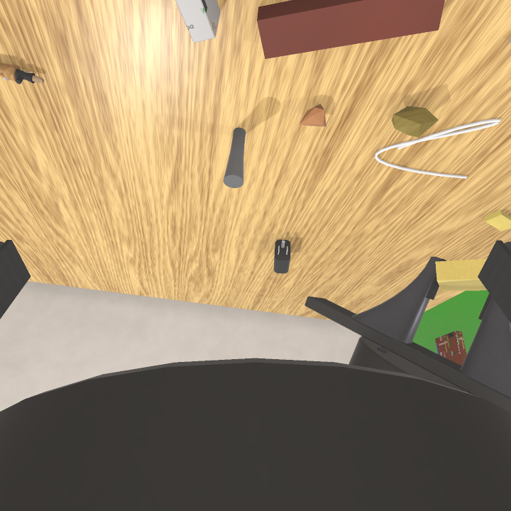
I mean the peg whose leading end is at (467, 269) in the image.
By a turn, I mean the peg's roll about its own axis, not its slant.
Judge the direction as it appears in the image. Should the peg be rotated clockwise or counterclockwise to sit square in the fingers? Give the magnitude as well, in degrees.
Clockwise, 25 degrees

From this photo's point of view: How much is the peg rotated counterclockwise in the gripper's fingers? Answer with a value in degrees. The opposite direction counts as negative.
+25

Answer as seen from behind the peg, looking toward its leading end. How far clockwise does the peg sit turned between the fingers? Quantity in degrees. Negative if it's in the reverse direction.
+25
